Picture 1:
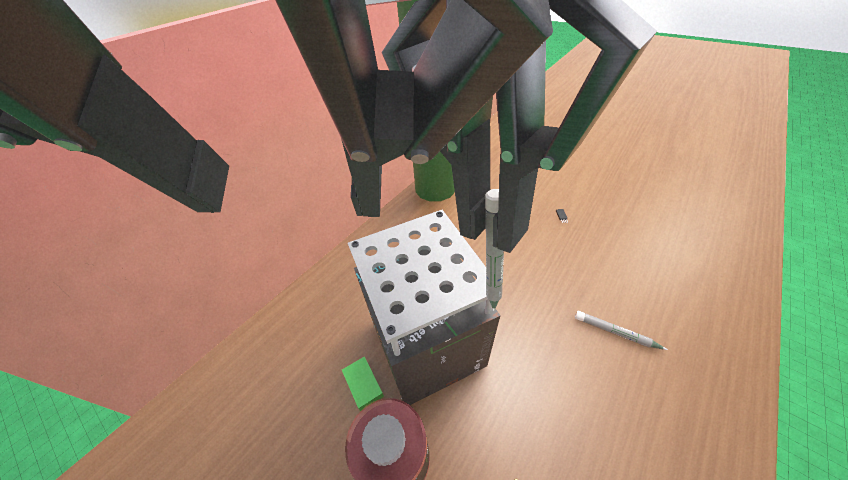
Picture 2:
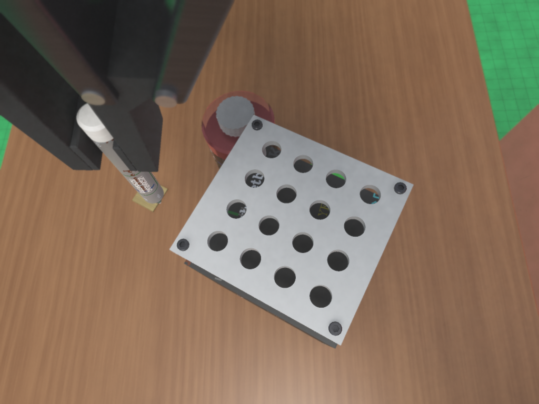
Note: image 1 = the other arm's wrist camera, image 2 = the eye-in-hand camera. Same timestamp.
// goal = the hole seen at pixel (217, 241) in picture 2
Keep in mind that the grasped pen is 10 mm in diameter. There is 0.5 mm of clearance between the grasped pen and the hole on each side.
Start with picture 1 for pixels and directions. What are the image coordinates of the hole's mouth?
[469, 276]

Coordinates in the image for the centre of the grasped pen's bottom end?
[493, 310]

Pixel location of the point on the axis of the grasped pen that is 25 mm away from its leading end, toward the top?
[494, 285]

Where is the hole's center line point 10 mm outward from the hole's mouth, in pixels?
[470, 268]

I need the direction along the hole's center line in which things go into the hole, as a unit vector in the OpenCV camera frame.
[0.06, 0.67, 0.74]

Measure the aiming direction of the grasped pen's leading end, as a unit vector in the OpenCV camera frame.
[0.14, 0.76, 0.64]

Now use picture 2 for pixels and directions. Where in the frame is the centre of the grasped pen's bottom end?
[160, 202]

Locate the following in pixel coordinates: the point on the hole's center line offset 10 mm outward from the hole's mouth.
[213, 236]

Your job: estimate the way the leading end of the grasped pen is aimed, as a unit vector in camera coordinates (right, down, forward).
[-0.07, 0.28, 0.96]

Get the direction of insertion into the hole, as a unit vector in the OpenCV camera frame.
[0.07, 0.33, 0.94]

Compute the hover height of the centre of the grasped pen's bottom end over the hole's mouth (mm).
8.0

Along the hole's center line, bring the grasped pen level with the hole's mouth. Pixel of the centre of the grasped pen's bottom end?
[165, 207]

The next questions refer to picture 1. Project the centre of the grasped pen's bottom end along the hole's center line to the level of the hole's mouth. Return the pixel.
[492, 316]

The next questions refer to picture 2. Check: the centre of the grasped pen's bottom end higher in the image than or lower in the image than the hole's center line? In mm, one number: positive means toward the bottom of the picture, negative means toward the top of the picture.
-19.4

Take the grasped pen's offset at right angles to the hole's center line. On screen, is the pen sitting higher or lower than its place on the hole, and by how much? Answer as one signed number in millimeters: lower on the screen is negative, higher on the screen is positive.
+19.4 mm

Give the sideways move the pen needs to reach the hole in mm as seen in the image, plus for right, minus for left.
+30.0 mm

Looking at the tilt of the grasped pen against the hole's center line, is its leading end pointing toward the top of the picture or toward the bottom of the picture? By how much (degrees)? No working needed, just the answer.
3.0 degrees up

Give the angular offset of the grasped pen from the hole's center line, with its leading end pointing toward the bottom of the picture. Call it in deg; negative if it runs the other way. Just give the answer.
-3.0

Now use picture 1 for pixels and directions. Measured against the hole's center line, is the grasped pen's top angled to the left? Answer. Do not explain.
Yes

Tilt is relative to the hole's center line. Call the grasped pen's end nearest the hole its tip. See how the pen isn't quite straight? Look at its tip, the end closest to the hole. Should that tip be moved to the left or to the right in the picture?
Left
